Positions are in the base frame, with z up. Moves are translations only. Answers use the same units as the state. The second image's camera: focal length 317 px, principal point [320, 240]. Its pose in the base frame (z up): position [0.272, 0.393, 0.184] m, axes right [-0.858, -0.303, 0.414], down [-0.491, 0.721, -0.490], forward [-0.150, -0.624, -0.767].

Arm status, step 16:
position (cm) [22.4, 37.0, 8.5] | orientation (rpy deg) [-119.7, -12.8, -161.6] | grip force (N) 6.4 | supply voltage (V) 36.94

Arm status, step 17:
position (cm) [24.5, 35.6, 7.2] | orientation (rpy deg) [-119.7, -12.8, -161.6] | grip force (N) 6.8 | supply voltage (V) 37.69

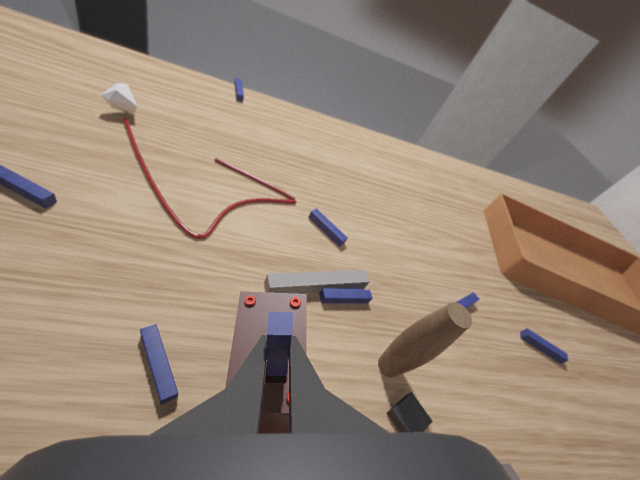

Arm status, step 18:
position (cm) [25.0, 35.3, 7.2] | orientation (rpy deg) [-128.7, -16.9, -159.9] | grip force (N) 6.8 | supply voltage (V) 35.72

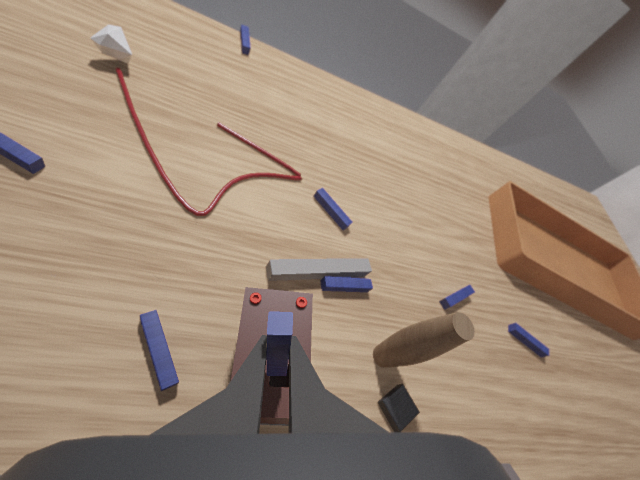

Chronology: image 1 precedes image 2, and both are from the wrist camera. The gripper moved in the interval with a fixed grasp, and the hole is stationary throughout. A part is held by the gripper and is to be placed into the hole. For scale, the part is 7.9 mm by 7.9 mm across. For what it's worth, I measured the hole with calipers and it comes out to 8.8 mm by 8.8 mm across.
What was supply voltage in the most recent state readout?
35.72 V
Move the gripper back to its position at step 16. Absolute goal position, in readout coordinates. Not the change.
[22.4, 37.0, 8.5]
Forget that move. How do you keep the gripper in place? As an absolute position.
[25.0, 35.3, 7.2]
